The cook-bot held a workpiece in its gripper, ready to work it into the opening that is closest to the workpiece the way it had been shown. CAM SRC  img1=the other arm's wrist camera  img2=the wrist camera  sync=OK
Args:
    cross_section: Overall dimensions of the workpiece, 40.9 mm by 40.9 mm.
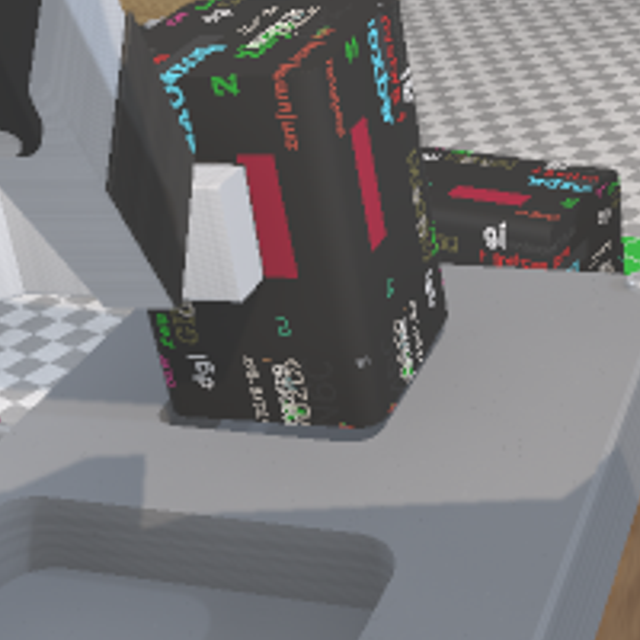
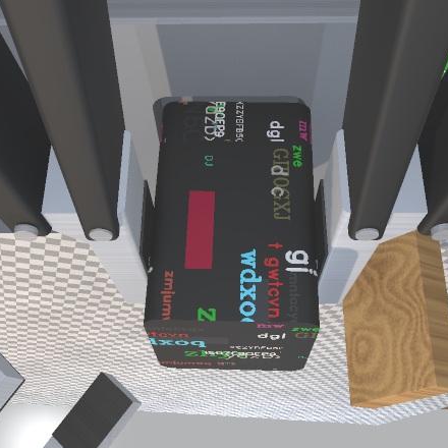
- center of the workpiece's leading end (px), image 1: (314, 359)
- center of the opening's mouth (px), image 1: (306, 370)
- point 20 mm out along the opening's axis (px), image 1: (290, 272)
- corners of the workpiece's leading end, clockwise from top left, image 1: (260, 301), (454, 308), (380, 430), (163, 415)
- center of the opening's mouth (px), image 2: (229, 143)
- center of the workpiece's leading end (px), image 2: (236, 148)
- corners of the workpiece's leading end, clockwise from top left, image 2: (160, 100), (312, 102), (297, 186), (174, 185)
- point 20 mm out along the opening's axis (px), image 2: (229, 201)
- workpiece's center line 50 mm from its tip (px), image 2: (232, 302)
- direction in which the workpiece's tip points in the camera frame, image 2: [0.03, -0.91, 0.41]
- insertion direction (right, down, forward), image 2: [0.01, -0.92, 0.39]
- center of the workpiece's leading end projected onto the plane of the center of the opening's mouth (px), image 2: (236, 145)
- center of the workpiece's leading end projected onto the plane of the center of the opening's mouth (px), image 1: (315, 364)

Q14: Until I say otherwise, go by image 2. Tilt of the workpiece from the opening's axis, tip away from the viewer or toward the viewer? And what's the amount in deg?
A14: away, 2 degrees

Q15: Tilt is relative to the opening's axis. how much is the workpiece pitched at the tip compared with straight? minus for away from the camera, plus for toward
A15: -2°

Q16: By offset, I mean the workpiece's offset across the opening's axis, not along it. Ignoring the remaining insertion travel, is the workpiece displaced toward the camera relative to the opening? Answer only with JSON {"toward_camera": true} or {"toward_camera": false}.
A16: {"toward_camera": false}

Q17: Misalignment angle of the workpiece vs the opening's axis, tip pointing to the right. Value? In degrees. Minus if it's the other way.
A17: +1
